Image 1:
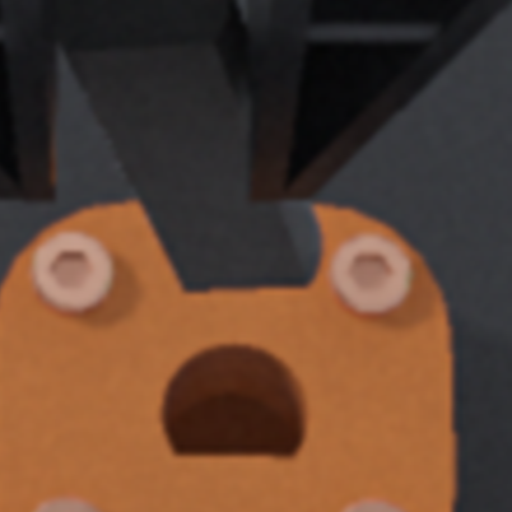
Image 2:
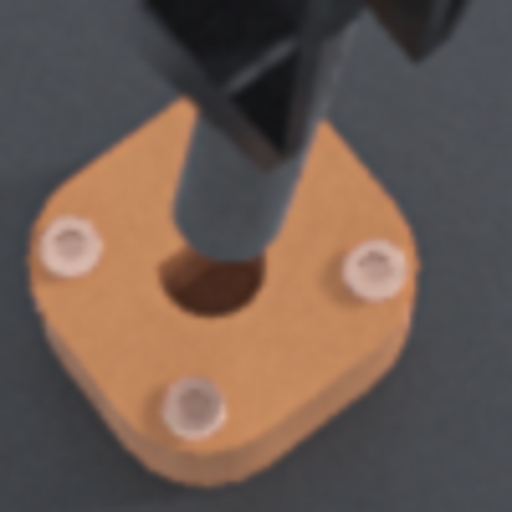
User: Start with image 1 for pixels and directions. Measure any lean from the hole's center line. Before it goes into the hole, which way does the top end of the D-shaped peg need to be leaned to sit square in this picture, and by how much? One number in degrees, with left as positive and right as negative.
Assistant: -10°

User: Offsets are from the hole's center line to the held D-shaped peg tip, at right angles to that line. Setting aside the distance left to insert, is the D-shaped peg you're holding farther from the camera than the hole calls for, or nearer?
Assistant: Farther
